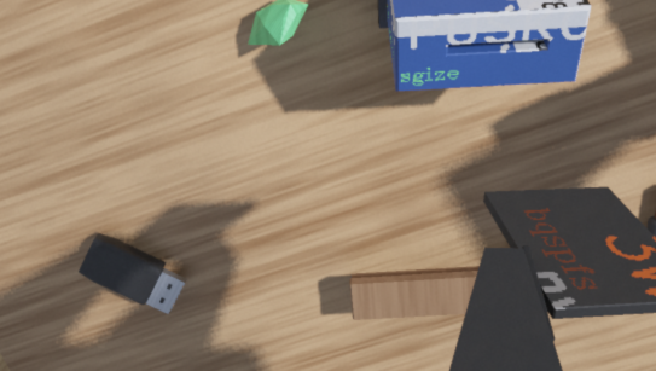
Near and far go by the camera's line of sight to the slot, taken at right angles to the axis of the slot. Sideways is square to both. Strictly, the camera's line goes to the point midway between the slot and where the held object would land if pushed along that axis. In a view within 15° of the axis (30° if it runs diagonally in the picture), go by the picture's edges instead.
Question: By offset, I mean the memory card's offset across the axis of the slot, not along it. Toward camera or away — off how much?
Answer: 4 mm toward the camera.
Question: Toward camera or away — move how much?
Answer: 4 mm away from the camera.
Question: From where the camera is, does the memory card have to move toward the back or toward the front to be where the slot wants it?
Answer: back
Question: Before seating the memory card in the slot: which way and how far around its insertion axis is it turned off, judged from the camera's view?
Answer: clockwise 6°
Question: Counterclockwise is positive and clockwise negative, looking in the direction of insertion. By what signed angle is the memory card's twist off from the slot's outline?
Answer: -6°
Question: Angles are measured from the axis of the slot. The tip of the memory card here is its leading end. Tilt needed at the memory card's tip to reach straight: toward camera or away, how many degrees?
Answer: Toward, 13°
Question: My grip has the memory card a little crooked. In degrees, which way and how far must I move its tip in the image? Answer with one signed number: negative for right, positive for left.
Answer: -12°
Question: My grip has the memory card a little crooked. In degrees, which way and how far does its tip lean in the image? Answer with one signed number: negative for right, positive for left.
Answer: 12°
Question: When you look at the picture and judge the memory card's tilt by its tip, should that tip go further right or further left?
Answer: The tip should go further right.
